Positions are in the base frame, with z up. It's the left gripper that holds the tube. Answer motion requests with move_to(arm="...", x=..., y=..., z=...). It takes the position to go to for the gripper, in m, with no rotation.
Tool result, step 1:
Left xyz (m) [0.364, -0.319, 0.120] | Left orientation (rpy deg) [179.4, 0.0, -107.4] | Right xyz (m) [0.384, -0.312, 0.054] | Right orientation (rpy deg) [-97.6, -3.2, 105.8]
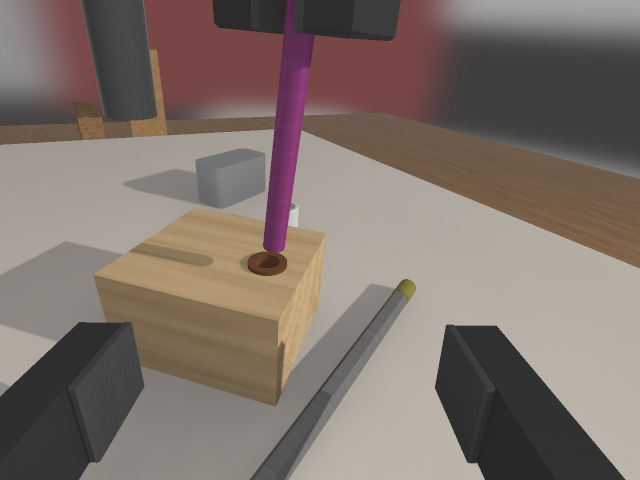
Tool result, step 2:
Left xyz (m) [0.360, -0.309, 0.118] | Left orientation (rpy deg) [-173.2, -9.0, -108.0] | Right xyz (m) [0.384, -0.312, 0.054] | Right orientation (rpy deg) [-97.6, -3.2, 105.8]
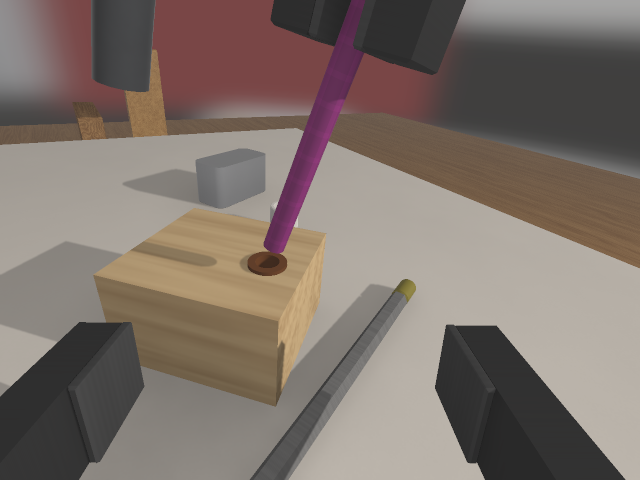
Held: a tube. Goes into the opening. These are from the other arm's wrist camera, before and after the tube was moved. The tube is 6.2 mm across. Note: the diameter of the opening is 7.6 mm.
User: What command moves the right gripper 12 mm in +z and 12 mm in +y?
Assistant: move_to(arm="right", x=0.384, y=-0.300, z=0.066)
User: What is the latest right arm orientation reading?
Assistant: [-97.6, -3.2, 105.8]
